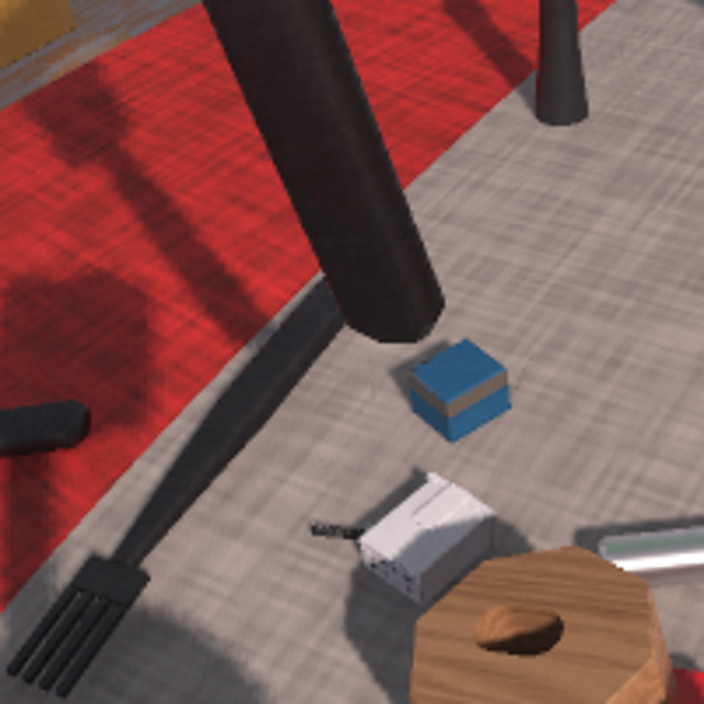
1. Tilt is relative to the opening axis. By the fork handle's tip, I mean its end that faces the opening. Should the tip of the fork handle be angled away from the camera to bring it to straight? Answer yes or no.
no
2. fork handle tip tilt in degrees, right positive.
2
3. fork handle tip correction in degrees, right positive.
-2
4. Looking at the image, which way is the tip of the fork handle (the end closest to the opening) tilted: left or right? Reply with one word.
right
